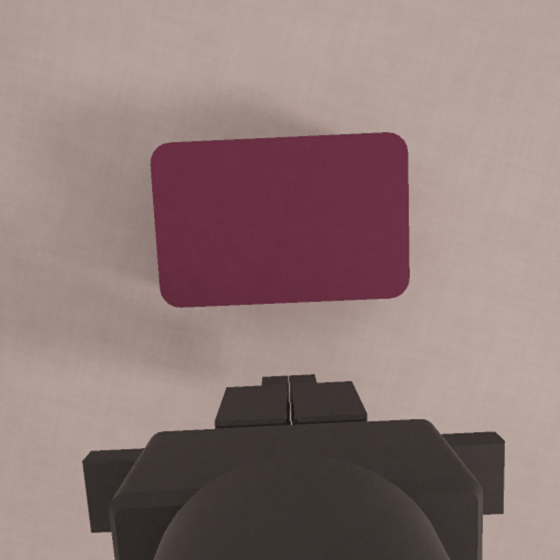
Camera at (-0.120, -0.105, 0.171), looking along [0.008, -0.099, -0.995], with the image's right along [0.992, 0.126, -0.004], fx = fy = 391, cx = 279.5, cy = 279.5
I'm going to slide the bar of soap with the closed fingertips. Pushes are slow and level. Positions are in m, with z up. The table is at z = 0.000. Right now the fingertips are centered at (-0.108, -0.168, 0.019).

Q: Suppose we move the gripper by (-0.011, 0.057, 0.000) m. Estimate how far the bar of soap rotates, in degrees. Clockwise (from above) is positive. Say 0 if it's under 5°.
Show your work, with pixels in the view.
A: The push goes from (290, 402) to (280, 258).
In the view, it goes mostly up.
The center of mass is at (281, 223).
The push's line passes through the center of mass.
Pushing up, through the center of mass, slides it with almost no turn.
Answer: 0
